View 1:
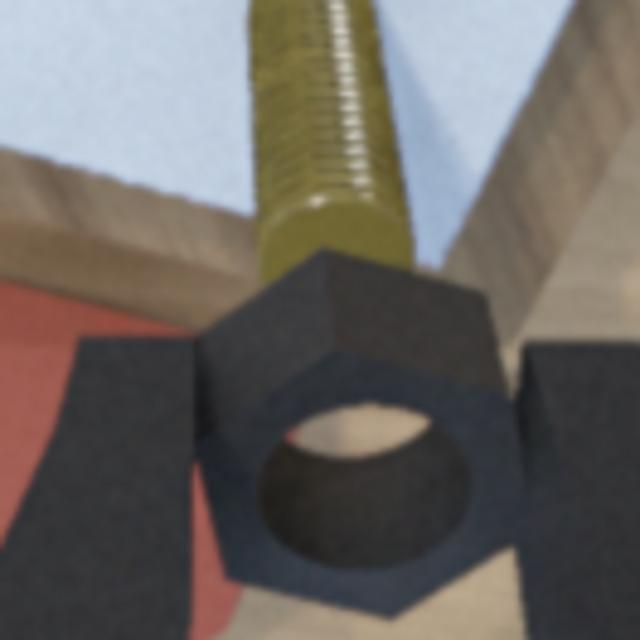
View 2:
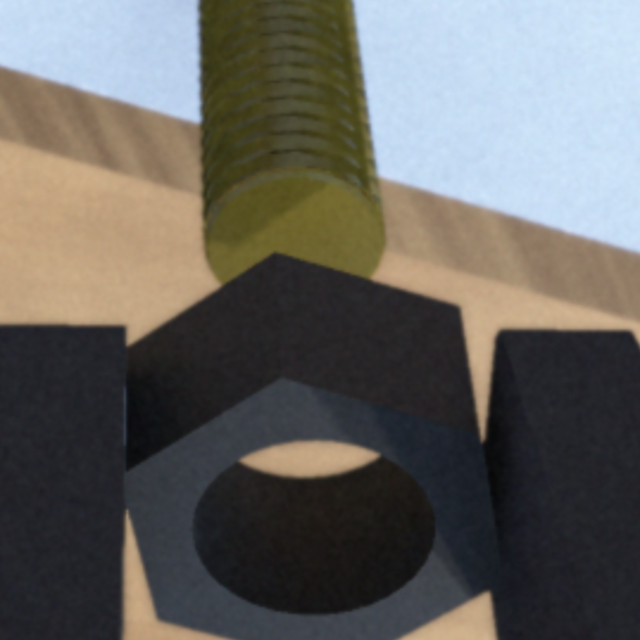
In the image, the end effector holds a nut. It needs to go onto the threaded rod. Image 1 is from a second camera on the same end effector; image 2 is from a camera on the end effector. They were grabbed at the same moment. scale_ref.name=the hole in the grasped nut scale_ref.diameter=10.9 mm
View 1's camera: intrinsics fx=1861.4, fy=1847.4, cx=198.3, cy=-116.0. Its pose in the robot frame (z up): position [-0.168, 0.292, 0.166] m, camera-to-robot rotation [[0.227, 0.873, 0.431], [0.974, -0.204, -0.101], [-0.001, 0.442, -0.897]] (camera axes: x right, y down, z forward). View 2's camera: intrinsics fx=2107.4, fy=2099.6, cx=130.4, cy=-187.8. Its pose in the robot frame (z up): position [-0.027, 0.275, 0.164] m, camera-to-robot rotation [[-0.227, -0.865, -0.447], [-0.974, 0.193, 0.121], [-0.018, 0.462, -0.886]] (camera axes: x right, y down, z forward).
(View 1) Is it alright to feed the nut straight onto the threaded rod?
Yes. It's lined up and straight, so guide it straight on.
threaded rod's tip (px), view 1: (337, 262)
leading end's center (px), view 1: (350, 378)
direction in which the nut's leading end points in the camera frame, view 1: [-0.01, -0.43, 0.90]
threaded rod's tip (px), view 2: (294, 246)
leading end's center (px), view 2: (305, 394)
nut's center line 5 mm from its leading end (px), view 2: (310, 472)
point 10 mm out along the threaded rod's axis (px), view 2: (304, 379)
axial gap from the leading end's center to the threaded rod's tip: 10.6 mm
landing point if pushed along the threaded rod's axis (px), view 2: (294, 252)
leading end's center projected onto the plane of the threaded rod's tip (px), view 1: (337, 257)
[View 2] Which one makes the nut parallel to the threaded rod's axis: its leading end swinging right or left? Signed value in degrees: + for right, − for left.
-1
